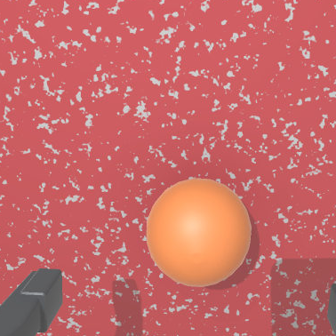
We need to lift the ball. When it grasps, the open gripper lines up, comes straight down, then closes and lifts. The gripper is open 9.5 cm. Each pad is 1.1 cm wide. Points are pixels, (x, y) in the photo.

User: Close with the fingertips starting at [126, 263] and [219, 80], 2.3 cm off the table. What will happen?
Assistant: A finger catches its edge, and pushes it aside.
